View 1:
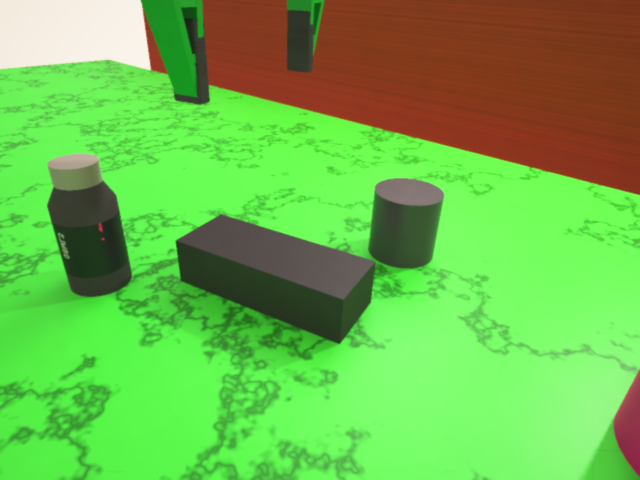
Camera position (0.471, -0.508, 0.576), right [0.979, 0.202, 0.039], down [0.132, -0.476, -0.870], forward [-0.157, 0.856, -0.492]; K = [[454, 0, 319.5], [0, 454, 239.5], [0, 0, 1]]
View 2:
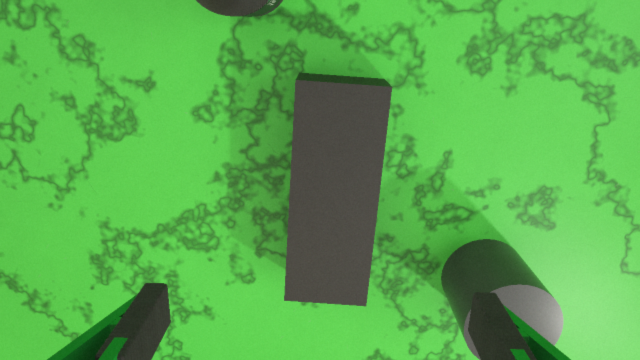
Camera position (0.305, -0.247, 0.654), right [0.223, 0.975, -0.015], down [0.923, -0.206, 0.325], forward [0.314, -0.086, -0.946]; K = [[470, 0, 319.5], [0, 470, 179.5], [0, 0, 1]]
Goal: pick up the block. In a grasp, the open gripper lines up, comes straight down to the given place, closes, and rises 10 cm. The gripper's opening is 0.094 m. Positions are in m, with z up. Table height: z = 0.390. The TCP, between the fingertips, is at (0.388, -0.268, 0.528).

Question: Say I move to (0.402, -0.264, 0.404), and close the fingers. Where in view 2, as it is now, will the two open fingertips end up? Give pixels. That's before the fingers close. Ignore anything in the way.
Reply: (253, 198) and (418, 202)

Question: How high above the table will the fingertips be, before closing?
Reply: 0.014 m

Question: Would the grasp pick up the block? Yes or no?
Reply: Yes

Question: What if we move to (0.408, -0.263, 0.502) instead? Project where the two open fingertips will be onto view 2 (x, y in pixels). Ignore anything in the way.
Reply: (221, 306) and (470, 313)

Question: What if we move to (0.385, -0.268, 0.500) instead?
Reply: (191, 252) and (447, 260)
